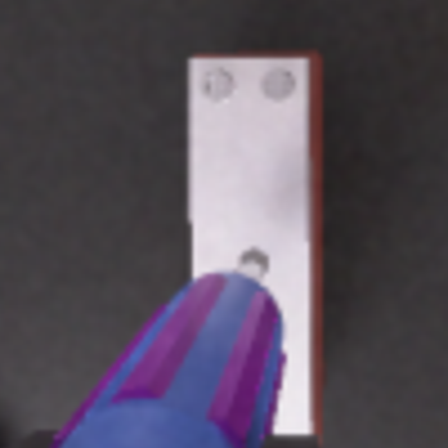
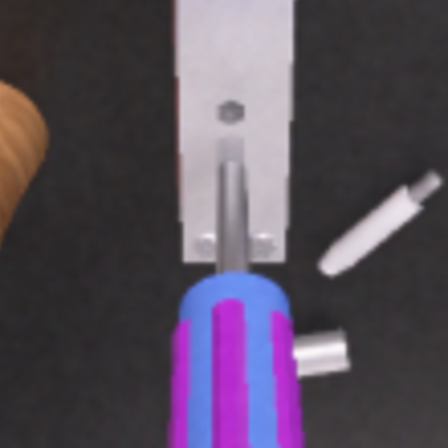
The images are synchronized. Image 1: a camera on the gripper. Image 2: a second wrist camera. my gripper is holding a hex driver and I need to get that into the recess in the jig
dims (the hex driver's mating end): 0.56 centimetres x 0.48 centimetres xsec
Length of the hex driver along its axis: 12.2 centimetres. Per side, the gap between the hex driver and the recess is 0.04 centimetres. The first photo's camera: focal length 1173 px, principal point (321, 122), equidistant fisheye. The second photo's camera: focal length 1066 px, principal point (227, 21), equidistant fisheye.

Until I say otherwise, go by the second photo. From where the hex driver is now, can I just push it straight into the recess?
Yes. It's lined up and straight, so guide it straight in.
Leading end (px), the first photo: (250, 274)
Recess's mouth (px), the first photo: (254, 263)
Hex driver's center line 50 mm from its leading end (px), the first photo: (224, 331)
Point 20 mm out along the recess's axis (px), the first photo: (246, 280)
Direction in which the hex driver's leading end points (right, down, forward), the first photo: [0.01, -0.03, 1.00]
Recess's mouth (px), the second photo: (230, 112)
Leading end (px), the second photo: (231, 143)
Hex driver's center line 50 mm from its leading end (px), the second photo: (234, 319)
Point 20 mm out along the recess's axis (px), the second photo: (232, 168)
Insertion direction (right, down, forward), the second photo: [-0.01, -0.45, 0.89]
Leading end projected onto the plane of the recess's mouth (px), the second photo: (230, 111)
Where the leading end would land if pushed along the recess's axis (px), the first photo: (254, 265)
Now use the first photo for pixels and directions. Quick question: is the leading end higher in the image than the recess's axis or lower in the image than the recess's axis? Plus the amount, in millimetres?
Lower, 0.3 mm
